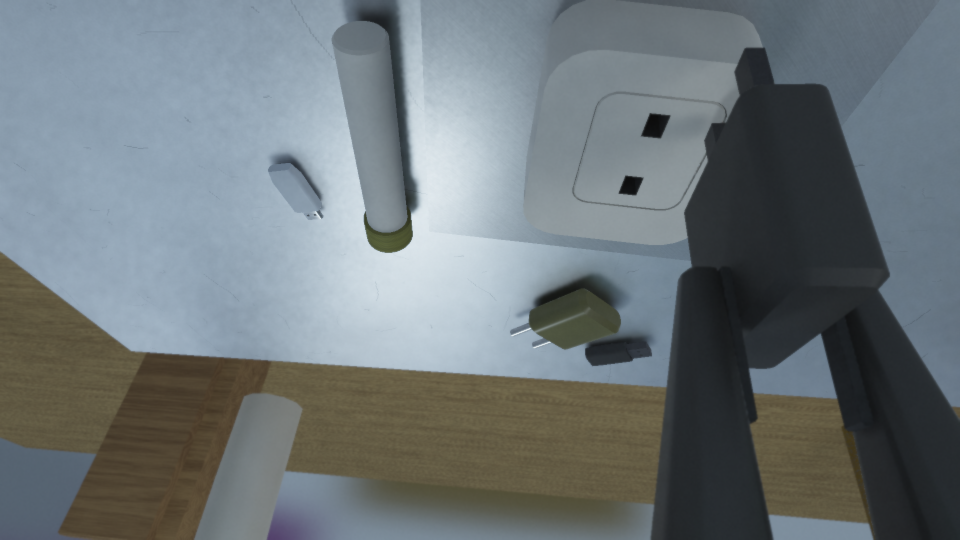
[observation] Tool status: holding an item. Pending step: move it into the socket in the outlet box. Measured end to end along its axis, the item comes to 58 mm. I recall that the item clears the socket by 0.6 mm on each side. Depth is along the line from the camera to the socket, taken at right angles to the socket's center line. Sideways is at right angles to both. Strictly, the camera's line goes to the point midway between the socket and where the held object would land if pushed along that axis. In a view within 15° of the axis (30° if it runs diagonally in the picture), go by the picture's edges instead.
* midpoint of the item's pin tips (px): (731, 97)
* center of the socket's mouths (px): (642, 157)
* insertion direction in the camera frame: [0.10, -0.82, 0.57]
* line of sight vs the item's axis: 48°
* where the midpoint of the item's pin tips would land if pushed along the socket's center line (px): (728, 86)
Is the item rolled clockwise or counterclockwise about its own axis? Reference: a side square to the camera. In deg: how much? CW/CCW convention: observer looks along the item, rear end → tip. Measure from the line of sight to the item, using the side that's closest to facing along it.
clockwise, 26°
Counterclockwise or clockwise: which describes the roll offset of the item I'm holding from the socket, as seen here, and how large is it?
Counterclockwise, 7°.
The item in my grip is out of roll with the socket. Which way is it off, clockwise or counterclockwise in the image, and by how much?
Counterclockwise, by 7°.
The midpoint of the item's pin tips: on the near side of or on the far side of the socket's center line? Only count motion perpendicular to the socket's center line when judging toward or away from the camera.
near side
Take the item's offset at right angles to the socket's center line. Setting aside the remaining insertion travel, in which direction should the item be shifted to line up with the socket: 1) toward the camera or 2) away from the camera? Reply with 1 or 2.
2
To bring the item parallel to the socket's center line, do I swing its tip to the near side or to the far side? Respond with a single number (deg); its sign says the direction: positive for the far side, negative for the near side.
8
